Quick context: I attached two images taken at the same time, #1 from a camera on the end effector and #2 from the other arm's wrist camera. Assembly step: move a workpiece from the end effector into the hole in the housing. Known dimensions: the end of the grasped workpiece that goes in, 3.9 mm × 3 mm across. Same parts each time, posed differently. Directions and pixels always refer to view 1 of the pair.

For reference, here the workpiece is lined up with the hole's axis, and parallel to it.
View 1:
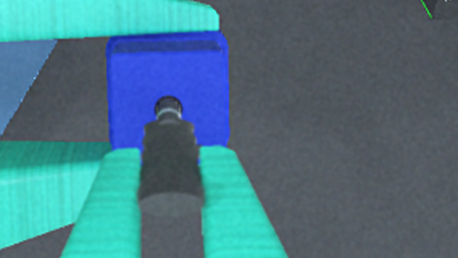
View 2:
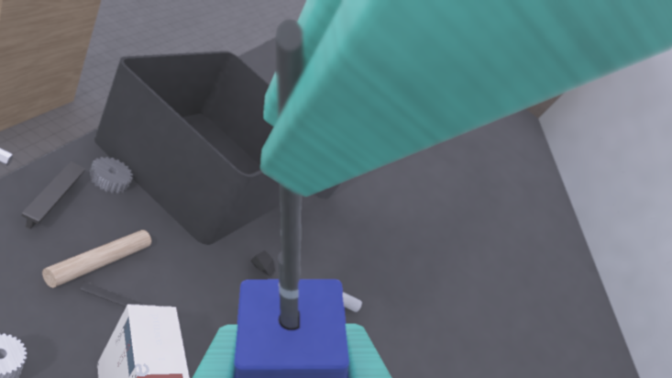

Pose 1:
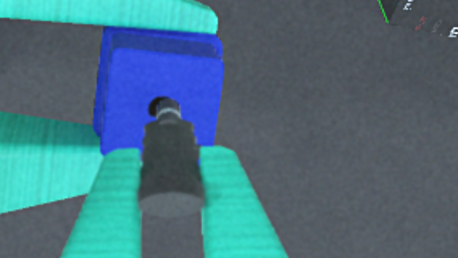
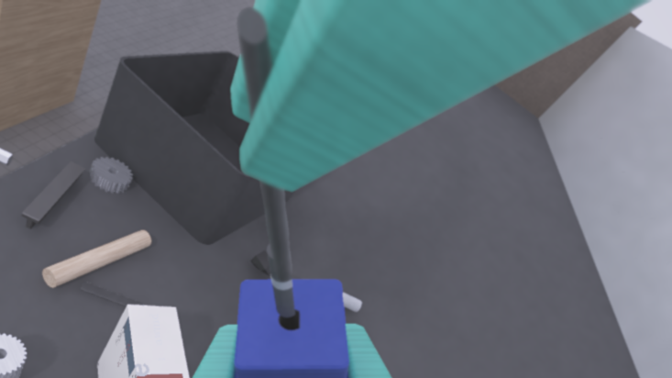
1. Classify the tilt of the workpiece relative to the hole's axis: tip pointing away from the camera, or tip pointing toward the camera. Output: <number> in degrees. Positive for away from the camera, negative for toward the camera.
4
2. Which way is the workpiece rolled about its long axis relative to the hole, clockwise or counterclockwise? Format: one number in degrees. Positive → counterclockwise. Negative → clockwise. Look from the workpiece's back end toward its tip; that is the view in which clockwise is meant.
9
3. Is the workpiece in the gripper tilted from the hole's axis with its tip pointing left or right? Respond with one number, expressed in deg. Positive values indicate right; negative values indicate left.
2
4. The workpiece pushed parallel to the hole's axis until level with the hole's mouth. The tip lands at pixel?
[167, 105]
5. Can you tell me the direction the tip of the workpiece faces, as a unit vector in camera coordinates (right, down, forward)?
[0.00, -0.13, 0.99]

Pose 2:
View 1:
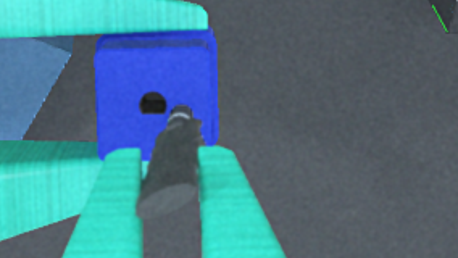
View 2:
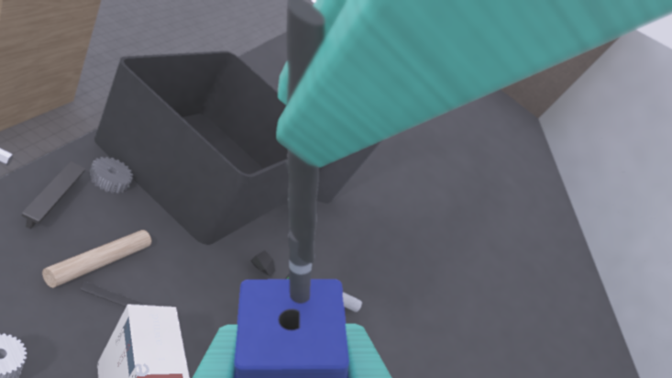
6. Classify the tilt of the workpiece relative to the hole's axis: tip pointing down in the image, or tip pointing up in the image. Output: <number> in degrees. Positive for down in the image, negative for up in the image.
0
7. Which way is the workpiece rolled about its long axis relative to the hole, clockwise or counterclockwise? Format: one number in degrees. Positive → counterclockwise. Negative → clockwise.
24
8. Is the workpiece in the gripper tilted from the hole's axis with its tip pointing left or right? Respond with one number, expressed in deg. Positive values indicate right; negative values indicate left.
1
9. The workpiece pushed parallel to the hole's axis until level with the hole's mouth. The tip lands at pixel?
[181, 114]
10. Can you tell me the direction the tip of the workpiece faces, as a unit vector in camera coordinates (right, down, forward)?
[0.06, -0.10, 0.99]

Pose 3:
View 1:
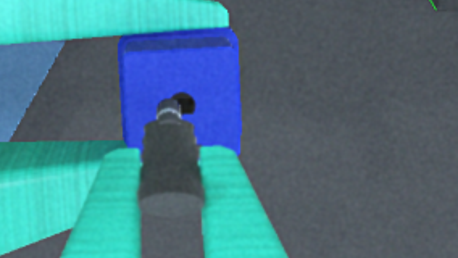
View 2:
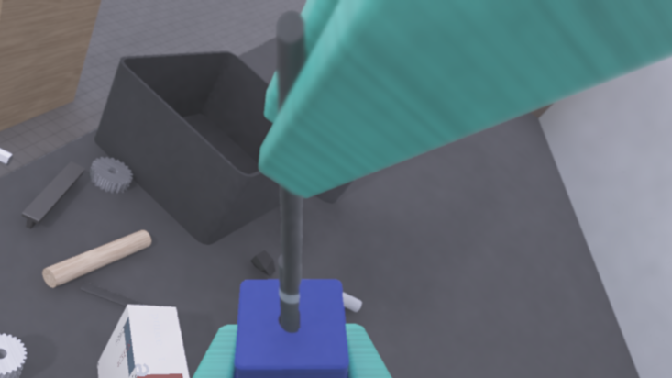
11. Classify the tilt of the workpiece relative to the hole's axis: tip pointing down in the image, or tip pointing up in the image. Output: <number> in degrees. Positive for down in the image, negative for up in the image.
0
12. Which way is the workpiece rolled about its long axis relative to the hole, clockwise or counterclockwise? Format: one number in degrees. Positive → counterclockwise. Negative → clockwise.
-2
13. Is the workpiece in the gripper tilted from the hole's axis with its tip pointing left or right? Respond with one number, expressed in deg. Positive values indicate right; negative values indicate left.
0
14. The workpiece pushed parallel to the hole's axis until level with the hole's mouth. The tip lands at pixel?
[168, 107]
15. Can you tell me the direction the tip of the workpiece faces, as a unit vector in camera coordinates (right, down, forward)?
[0.00, -0.13, 0.99]

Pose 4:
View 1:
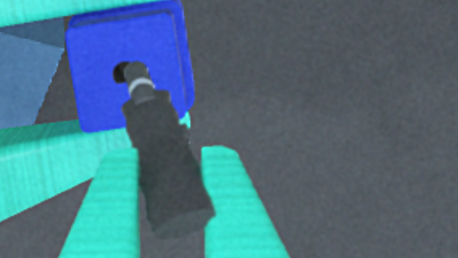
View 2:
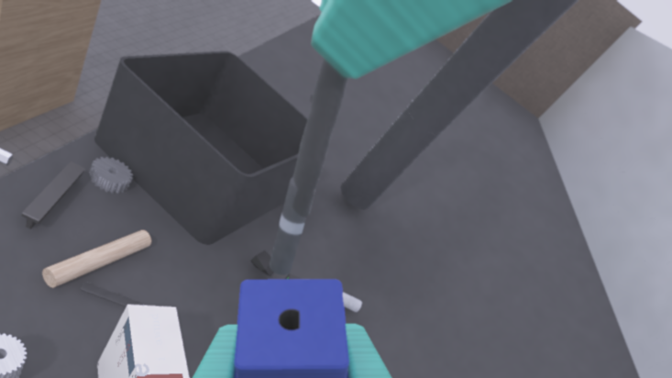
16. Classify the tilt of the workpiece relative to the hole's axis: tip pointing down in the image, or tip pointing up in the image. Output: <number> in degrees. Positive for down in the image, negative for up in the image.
-11
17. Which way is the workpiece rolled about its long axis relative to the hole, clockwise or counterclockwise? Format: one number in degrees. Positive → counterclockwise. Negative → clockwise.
10
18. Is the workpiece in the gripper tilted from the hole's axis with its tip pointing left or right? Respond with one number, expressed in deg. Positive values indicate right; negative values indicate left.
-10
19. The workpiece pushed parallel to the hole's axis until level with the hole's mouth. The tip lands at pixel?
[139, 62]
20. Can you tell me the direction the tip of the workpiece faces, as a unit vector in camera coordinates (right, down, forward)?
[-0.14, -0.30, 0.94]
